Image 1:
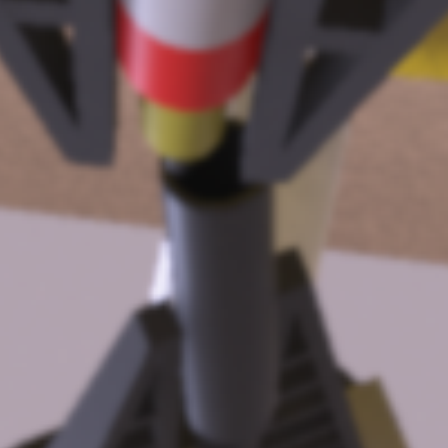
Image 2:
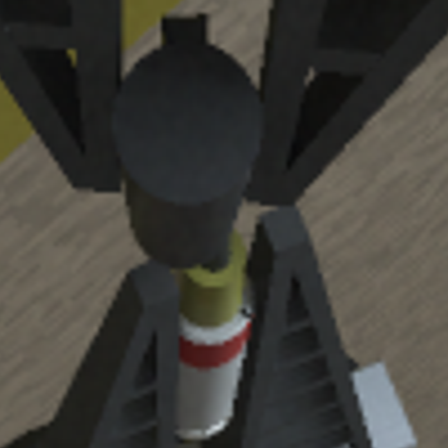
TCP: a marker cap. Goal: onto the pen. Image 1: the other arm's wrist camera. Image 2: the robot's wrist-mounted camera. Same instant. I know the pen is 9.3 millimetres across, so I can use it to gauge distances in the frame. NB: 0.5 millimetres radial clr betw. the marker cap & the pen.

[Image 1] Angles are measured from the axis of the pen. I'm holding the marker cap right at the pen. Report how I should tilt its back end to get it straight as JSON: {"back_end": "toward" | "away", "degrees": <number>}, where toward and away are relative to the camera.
{"back_end": "away", "degrees": 14}
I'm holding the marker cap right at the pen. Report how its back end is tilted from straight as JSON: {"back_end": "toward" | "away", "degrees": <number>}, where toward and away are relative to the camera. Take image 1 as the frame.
{"back_end": "toward", "degrees": 14}
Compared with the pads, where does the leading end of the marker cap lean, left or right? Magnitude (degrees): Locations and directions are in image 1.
0°
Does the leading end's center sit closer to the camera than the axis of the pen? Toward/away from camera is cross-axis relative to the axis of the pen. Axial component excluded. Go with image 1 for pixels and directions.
no
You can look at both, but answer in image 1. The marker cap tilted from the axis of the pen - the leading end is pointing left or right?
left
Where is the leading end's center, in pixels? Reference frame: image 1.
(216,161)
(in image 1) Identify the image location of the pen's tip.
(178,160)
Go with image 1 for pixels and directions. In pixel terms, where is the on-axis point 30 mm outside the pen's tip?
(169,267)
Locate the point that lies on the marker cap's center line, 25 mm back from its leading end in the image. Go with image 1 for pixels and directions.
(224,298)
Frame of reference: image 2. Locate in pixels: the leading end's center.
(182,212)
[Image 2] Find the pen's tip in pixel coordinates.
(217,223)
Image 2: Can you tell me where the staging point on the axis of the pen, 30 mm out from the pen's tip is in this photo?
(234,93)
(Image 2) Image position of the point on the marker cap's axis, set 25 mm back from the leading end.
(184,175)
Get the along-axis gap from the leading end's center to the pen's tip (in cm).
0.30
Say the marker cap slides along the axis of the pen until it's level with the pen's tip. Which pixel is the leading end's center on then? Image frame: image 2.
(181,223)
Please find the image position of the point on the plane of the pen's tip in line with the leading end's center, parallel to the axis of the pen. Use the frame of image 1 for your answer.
(218,149)
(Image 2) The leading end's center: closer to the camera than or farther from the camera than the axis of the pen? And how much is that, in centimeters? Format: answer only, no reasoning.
0.06 cm closer
